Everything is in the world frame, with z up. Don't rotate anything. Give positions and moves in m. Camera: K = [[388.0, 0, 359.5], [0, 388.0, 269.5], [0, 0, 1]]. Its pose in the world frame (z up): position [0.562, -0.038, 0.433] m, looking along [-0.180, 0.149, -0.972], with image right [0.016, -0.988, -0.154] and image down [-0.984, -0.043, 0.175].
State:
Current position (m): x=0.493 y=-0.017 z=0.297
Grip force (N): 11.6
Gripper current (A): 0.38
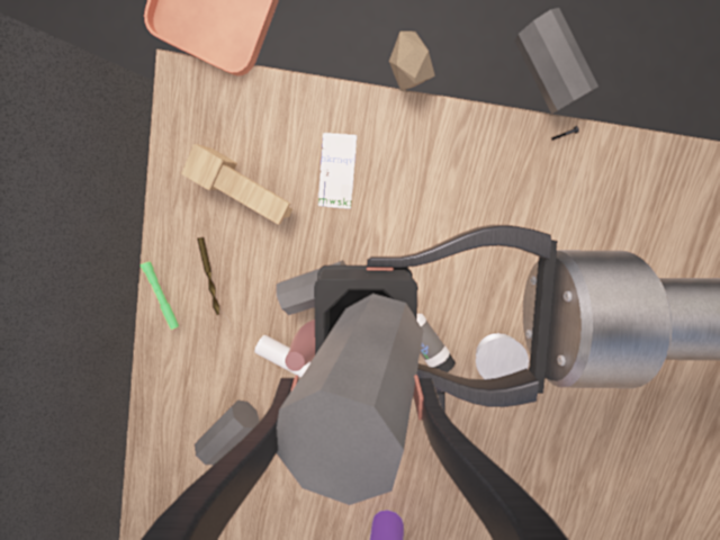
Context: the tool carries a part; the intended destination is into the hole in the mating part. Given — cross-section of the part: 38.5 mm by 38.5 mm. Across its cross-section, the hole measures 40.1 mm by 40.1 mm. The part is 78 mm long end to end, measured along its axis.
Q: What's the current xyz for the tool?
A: x=0.493 y=-0.017 z=0.297
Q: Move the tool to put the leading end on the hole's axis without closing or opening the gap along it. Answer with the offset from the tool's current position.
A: x=0.000 y=0.007 z=0.001
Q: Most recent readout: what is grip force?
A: 11.6 N
